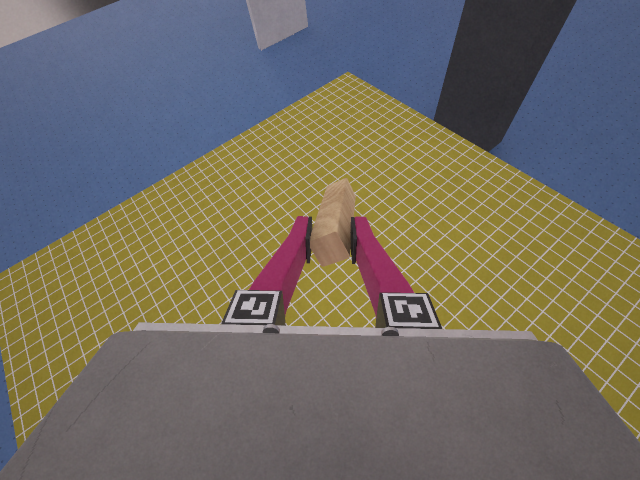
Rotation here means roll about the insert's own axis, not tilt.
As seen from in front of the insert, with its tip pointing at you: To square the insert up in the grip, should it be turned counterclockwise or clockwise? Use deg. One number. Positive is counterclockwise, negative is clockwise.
27
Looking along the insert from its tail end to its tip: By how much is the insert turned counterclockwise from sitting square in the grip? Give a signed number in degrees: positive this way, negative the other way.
27
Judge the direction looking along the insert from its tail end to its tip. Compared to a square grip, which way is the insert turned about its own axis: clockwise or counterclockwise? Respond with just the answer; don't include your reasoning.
counterclockwise
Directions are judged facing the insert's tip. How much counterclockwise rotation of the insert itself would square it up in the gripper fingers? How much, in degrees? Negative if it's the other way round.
27
